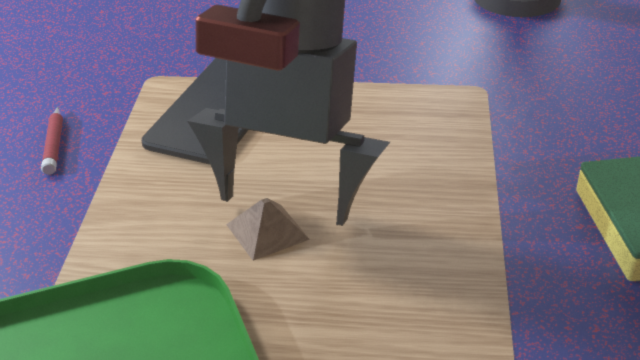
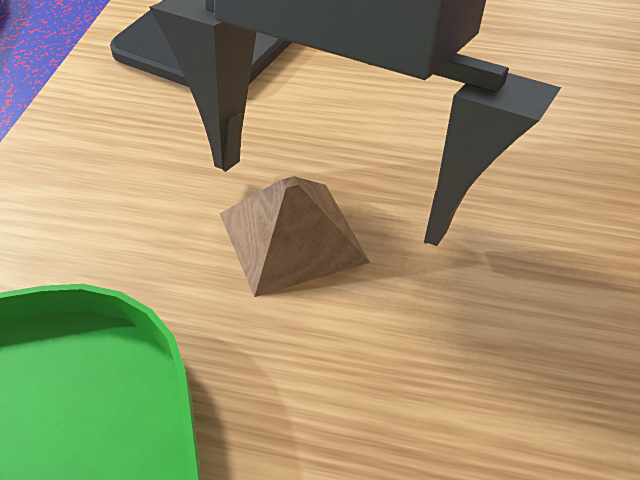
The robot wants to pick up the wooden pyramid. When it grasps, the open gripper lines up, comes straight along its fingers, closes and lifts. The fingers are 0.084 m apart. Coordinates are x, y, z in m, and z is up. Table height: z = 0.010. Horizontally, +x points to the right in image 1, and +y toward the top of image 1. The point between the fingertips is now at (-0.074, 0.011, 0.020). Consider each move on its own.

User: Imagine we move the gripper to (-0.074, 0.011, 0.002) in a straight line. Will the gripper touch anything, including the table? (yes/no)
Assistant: yes

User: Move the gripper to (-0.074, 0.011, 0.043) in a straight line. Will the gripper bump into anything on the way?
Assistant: No.

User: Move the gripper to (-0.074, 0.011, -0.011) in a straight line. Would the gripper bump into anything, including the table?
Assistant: Yes
